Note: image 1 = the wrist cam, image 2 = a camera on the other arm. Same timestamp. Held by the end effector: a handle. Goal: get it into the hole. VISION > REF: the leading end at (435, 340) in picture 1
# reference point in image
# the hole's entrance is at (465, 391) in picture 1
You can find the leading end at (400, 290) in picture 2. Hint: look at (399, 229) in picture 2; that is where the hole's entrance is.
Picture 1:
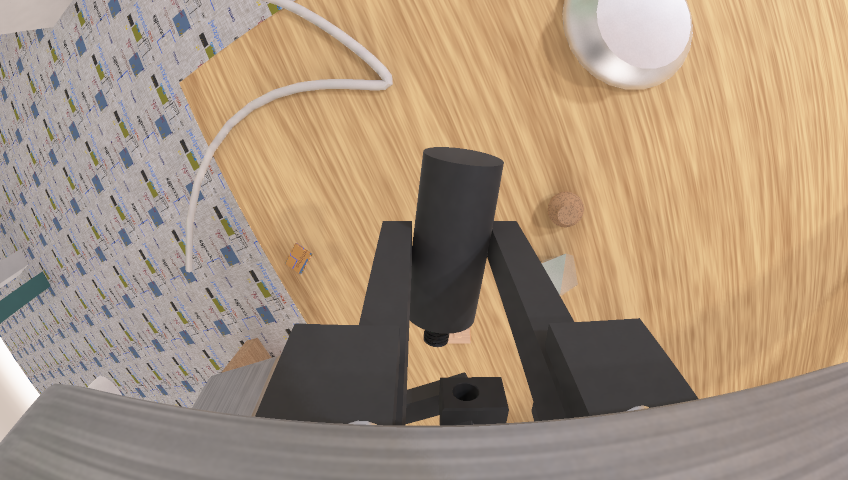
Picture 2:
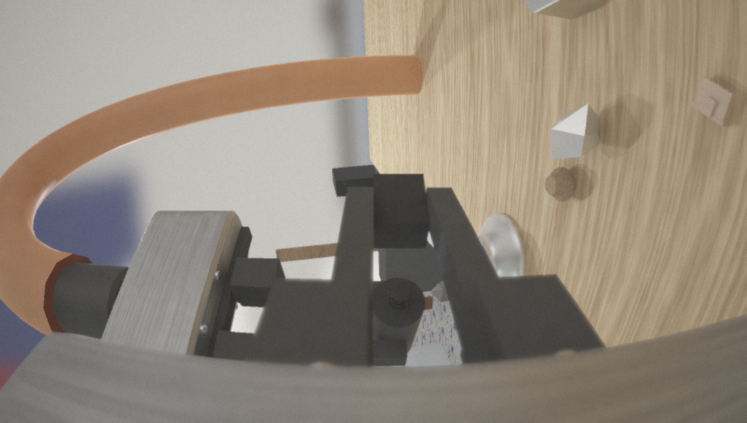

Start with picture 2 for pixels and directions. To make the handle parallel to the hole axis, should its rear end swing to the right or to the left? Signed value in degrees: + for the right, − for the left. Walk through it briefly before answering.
Leading end at (400, 290)
50 mm back along its center line: (394, 328)
If it were straight, that would be at (394, 335)
The difference has a component of 1.5 px to the left
At about 1.78 px/mm, that's 1.5 / 1.78 = 0.8 mm
Its rear end leans asin(0.8 / 50) = 1° that way, so its leading end points to the right
Answer: +1

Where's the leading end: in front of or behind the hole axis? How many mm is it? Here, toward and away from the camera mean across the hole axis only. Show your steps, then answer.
Picture 2: leading end at (400, 290), hole at (399, 229)
Picture 1: leading end at (435, 340), hole at (465, 391)
Let g be the gap along the axis, d the offset away from picture 2's camera, and s the offset to the right in picture 2
s ≈ 2.9 mm
In picture 2 it looks 27.0 mm out along the axis: 0.64 g - 0.77 d + 0.01 s = 27.0
In picture 1 it looks 18.4 mm out along the axis: 0.73 g + 0.19 d + 0.65 s = 18.4
Solving: g = 26.1 mm, d = -13.3 mm
Answer: In front, 13.3 mm

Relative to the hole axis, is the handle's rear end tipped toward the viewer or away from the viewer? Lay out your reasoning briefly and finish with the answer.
Leading end at (400, 290)
50 mm back along its center line: (394, 328)
If it were straight, that would be at (394, 335)
The difference has a component of 6.7 px away from the viewer
At about 1.6 px/mm, that's 6.7 / 1.6 = 4.2 mm
Its rear end leans asin(4.2 / 50) = 5° that way, so its leading end points toward the viewer
Answer: Away
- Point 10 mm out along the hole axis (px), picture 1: (467, 373)
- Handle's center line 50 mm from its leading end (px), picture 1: (454, 217)
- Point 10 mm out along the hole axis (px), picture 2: (398, 244)
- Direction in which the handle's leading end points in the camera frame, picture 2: [0.01, -0.61, -0.79]
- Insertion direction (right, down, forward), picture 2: [0.00, -0.67, -0.74]
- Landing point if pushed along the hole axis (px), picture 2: (404, 256)
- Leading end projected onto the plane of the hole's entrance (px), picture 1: (432, 389)

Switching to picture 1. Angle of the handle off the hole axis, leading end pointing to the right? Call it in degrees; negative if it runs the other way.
-5

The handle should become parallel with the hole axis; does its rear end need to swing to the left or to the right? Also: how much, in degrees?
Left, 5°

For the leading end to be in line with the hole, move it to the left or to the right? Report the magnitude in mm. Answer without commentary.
Right, 13.7 mm

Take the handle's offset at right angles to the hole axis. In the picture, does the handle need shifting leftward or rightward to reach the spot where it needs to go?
It needs shifting rightward.
